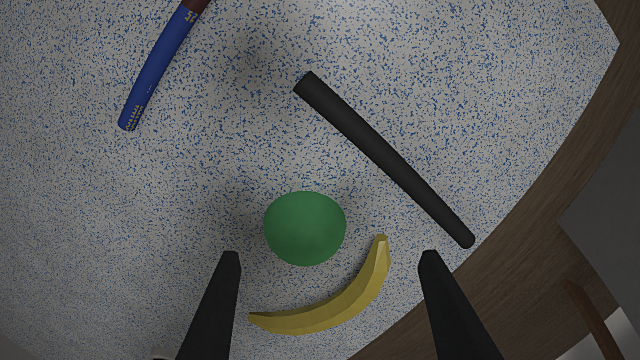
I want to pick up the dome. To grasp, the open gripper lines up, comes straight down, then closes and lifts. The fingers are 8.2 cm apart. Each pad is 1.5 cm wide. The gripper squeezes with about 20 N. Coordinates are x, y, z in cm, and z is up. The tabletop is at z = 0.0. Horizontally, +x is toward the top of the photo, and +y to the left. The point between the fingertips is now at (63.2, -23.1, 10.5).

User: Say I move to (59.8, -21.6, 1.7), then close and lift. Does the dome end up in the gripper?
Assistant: No.
